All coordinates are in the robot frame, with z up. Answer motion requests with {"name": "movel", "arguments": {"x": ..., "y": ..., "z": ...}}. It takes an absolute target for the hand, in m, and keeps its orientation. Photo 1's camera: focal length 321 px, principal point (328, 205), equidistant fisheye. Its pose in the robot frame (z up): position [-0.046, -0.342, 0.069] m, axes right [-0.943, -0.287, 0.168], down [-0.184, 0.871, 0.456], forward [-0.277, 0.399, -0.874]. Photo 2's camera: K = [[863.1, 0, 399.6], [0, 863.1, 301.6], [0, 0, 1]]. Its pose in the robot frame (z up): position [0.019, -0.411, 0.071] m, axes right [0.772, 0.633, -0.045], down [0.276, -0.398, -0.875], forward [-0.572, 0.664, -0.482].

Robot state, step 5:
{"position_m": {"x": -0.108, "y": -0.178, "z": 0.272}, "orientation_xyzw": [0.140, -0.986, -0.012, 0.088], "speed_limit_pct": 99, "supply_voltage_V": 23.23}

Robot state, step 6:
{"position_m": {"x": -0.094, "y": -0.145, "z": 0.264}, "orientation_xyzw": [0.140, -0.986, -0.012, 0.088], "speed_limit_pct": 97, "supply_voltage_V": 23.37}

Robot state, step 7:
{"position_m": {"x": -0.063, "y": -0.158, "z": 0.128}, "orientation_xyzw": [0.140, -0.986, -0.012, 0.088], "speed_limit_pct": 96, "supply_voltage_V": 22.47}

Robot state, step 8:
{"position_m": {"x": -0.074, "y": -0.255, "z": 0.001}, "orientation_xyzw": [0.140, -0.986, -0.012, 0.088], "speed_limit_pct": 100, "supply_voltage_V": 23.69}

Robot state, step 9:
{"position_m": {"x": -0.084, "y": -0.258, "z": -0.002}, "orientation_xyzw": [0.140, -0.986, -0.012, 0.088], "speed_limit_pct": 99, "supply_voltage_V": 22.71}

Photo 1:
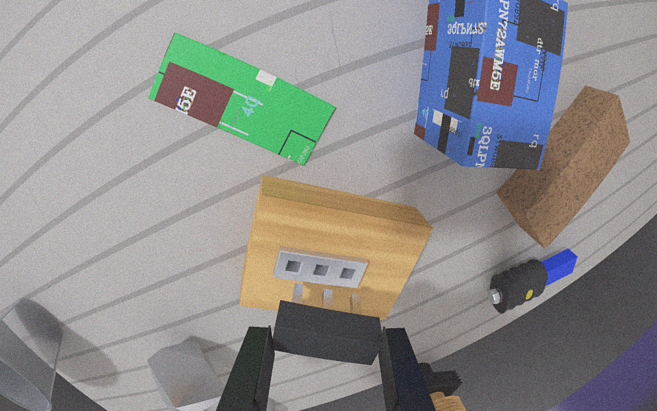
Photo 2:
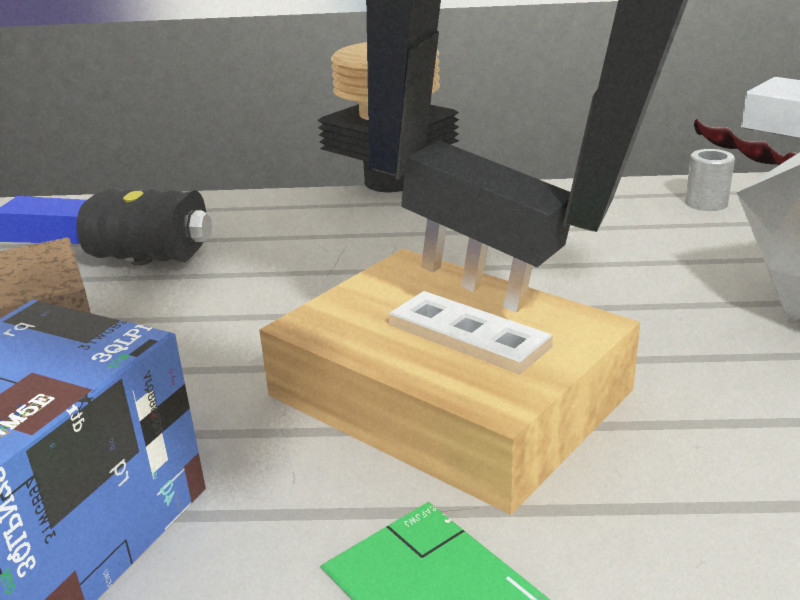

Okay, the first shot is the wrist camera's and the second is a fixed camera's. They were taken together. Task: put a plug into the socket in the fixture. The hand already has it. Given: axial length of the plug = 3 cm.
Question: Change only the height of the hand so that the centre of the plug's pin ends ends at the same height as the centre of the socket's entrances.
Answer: {"name": "movel", "arguments": {"x": -0.084, "y": -0.258, "z": -0.008}}

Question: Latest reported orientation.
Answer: [0.140, -0.986, -0.012, 0.088]
